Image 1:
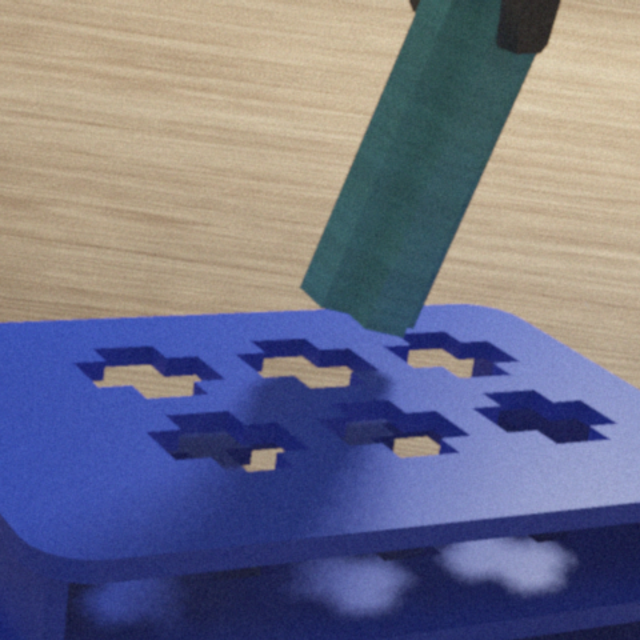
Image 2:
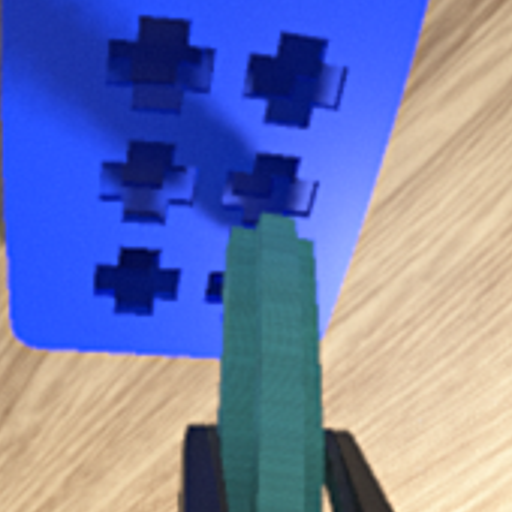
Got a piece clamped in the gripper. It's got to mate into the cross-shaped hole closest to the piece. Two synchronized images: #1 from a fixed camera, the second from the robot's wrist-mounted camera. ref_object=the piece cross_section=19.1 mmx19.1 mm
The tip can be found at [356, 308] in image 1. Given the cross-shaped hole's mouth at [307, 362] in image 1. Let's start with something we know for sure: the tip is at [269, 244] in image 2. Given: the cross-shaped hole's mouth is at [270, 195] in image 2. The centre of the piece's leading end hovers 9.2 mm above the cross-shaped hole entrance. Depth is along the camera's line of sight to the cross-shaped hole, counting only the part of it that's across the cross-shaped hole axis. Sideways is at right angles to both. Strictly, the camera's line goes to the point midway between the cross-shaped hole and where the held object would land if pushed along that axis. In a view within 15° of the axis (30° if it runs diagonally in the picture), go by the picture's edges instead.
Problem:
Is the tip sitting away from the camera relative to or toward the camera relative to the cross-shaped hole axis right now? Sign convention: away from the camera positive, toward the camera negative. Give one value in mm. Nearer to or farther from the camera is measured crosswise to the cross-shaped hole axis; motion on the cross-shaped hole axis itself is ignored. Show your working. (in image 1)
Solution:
Image 1: tip at [356, 308], cross-shaped hole at [307, 362]
Image 2: tip at [269, 244], cross-shaped hole at [270, 195]
Let g be the gap along the axis, d the offset away from image 1's camera, and s the offset to the right in image 1
s ≈ 6.8 mm
In image 1 it looks 9.9 mm out along the axis: 0.94 g + 0.33 d = 9.9
In image 2 it looks 10.7 mm out along the axis: 0.53 g + 0.73 d + 0.43 s = 10.7
Solving: g = 9.1 mm, d = 4.0 mm
Answer: 4.0

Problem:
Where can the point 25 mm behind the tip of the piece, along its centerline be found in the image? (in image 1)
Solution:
[417, 170]

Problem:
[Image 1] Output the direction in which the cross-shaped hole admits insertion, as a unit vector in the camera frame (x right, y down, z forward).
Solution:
[-0.14, 0.91, 0.40]

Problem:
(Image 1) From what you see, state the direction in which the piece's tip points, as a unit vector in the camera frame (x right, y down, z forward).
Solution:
[-0.39, 0.85, 0.35]

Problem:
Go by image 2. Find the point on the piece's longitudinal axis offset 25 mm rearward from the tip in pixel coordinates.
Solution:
[270, 333]

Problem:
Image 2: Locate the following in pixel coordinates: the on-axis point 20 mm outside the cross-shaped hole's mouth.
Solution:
[286, 243]

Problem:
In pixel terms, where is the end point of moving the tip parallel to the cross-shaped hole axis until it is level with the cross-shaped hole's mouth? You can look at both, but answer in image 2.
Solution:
[262, 222]

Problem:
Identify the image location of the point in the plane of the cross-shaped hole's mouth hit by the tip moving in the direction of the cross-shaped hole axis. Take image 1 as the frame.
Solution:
[349, 360]
